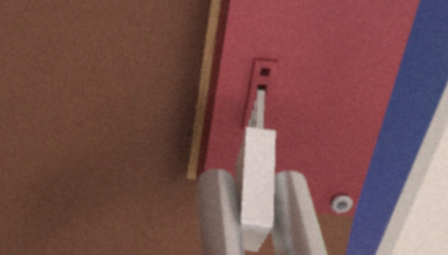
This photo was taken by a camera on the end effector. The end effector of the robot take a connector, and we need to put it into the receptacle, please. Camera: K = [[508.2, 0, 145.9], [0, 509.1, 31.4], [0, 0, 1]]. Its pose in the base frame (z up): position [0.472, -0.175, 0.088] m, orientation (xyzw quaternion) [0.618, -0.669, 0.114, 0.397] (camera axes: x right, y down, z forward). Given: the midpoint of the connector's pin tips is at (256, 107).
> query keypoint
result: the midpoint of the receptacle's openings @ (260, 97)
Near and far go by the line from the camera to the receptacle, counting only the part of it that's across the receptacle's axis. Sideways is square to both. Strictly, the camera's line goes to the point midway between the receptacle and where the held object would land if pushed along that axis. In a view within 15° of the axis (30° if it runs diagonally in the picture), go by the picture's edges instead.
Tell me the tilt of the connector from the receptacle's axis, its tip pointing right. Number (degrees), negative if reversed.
+19

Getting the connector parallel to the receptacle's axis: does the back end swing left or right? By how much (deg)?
19° right

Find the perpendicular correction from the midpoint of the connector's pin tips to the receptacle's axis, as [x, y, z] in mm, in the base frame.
[-6.1, -3.7, 3.5]

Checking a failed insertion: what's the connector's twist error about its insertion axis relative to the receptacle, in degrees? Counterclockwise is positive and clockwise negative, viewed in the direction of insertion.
4°

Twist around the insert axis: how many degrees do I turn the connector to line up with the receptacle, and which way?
4°, clockwise

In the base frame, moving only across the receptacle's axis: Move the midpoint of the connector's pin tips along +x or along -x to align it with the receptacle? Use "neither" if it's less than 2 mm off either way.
-x

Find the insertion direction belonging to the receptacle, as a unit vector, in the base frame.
[0.00, -0.69, -0.73]

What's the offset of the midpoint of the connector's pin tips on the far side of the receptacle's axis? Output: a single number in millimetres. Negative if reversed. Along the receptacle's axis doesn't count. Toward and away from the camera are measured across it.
-8

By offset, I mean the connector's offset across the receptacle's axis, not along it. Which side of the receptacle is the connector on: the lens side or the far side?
the lens side

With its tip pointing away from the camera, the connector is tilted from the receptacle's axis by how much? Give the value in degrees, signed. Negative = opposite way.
-27

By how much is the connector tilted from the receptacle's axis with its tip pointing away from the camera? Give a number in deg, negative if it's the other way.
-27

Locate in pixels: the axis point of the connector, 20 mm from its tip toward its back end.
(252, 188)

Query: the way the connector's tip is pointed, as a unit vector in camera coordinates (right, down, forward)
[0.16, -0.81, 0.56]

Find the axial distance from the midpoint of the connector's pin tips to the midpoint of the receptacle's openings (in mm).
16

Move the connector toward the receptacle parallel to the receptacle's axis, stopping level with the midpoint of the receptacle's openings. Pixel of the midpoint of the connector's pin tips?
(245, 76)
